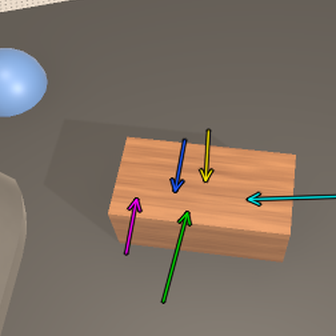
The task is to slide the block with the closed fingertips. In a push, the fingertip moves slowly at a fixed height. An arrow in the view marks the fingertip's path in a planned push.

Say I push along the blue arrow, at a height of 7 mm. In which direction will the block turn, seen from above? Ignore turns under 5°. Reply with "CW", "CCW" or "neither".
CCW
